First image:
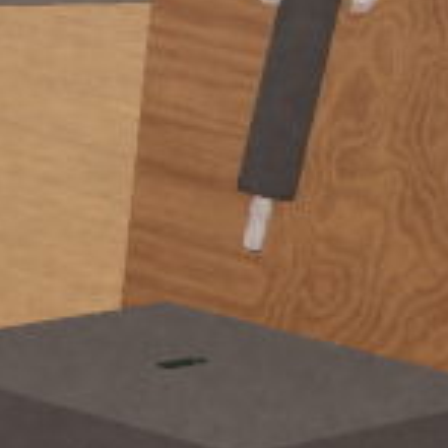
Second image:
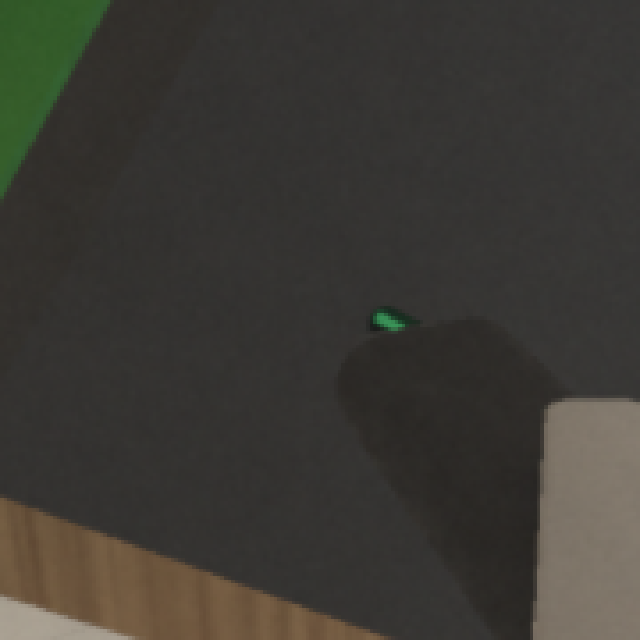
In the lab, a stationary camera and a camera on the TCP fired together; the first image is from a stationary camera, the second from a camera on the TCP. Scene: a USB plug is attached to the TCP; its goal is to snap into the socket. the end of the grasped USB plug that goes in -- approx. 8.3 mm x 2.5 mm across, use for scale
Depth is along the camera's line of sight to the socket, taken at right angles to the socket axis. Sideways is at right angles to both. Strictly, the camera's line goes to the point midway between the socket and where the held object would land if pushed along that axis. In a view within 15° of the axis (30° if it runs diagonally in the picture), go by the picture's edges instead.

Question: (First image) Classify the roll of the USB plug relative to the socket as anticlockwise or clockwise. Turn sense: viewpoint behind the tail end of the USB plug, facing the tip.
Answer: anticlockwise
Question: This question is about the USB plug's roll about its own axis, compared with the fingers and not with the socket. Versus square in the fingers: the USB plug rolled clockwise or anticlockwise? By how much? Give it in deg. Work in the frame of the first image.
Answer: 0°
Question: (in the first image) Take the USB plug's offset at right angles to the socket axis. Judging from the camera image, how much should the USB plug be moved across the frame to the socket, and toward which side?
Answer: 7 mm toward the left
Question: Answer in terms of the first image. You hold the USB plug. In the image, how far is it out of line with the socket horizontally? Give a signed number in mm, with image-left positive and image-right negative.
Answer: -7 mm
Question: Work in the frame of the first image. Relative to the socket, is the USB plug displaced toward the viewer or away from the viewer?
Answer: Away from the viewer
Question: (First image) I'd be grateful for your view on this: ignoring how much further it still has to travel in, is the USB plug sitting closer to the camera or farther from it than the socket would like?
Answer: farther
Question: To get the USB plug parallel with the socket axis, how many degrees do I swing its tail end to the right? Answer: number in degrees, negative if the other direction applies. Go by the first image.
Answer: -7
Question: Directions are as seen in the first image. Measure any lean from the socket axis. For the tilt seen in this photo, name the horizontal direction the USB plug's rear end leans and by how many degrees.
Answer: Right, 7°
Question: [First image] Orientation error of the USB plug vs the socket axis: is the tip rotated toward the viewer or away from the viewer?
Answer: toward
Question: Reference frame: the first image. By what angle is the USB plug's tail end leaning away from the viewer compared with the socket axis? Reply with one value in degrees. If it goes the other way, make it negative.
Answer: 5
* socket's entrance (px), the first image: (181, 363)
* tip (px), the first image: (252, 248)
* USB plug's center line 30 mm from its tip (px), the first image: (306, 14)
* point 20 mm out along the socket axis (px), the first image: (197, 203)
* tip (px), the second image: (399, 343)
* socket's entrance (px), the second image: (412, 337)
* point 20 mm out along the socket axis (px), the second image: (517, 452)
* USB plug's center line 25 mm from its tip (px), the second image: (515, 479)
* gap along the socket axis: 14 mm
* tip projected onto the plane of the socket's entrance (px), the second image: (332, 268)
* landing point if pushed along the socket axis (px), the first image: (241, 357)
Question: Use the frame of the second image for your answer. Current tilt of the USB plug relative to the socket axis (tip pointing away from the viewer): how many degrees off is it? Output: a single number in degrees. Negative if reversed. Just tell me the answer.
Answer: 9
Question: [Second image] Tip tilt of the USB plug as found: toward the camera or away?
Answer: As found, the tip is tilted 9° away from the camera.
